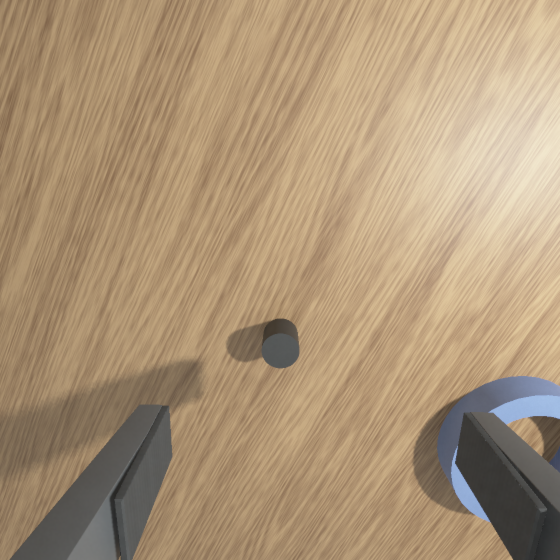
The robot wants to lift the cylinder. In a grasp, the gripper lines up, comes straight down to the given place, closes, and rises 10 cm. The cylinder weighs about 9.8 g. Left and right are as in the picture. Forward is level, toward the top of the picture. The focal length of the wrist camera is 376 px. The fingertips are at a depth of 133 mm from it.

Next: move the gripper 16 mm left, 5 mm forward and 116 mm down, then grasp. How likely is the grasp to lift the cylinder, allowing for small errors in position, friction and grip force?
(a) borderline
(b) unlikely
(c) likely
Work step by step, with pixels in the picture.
Open fingertips: (196, 307) and (353, 310)
Their height above the table: 6 mm
Way in: clear.
The fingers overlap it by 19 mm from their tips.
They only catch its edge, so the first finger pushes it aside.
Answer: b

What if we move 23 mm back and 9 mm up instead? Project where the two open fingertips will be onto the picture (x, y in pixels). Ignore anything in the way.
(168, 506) and (461, 512)

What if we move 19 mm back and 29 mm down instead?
(193, 425) and (423, 430)

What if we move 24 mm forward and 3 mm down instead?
(168, 367) and (463, 374)

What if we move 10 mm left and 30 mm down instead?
(167, 386) and (404, 391)

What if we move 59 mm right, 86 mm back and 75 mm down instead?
(314, 471) and (482, 475)

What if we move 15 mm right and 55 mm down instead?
(232, 359) and (438, 364)

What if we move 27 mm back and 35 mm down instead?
(197, 431) and (416, 436)

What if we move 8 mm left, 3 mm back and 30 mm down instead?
(173, 392) and (408, 397)
